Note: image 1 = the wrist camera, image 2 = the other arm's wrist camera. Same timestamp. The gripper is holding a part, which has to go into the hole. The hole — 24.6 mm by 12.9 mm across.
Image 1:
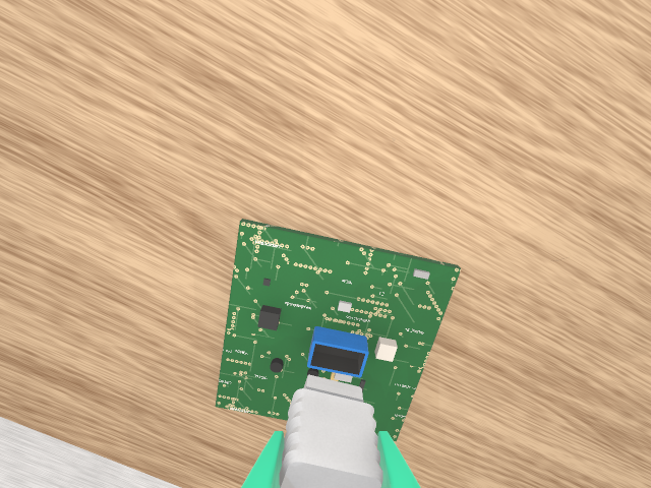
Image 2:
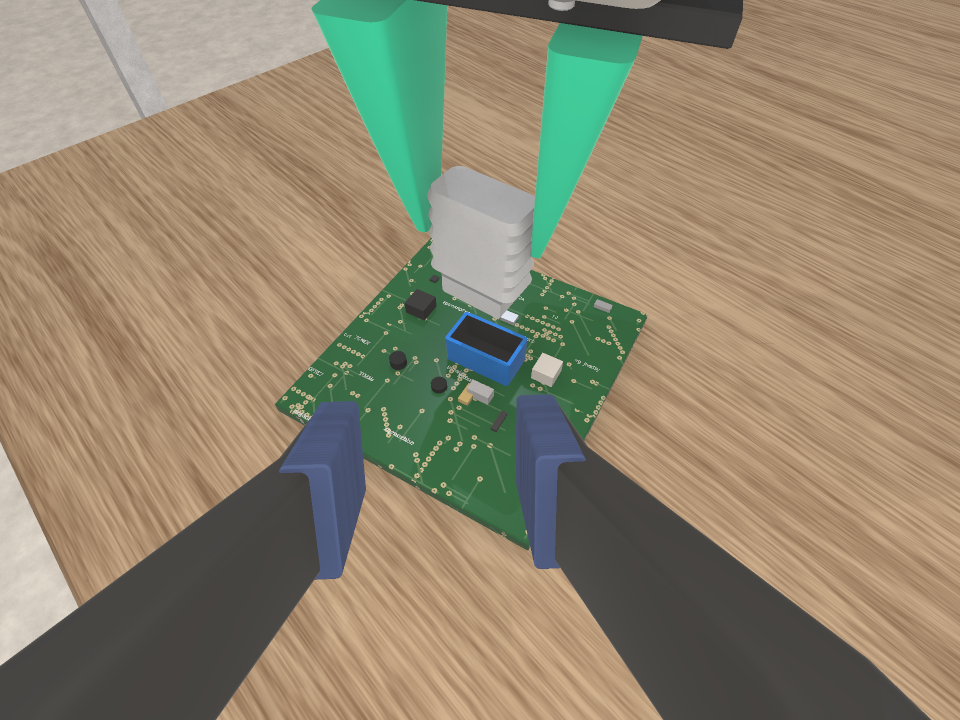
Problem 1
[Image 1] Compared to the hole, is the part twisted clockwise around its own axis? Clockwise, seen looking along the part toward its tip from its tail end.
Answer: Yes
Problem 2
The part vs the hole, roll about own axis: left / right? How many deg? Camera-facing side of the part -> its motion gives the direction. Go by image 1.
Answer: Right, 4 degrees
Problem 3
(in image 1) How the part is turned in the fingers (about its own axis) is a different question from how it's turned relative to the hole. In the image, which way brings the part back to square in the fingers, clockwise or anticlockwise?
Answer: anticlockwise
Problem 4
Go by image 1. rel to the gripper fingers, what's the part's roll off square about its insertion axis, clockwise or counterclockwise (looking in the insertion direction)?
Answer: clockwise
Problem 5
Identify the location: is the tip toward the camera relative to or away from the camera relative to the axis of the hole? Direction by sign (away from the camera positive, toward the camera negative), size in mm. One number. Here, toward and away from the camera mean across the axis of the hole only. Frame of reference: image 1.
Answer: -0.5
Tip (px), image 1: (330, 391)
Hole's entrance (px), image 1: (337, 359)
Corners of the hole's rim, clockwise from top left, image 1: (315, 343), (365, 353), (359, 375), (310, 365)
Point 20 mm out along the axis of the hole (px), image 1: (337, 389)
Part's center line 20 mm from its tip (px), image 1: (330, 429)
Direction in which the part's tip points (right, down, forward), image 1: [0.00, -0.32, 0.95]
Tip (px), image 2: (479, 295)
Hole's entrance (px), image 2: (486, 337)
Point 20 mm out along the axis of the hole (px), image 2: (486, 301)
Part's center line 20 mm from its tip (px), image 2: (481, 251)
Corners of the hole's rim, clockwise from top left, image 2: (467, 314), (523, 338), (507, 362), (449, 337)
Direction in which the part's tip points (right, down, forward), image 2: [-0.02, 0.60, 0.80]
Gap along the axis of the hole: 21.8 mm
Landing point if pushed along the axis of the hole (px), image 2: (480, 335)
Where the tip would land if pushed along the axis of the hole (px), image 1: (332, 358)
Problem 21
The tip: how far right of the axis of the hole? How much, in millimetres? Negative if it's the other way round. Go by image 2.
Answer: -2.3
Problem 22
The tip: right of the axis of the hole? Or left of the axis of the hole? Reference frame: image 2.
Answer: Left
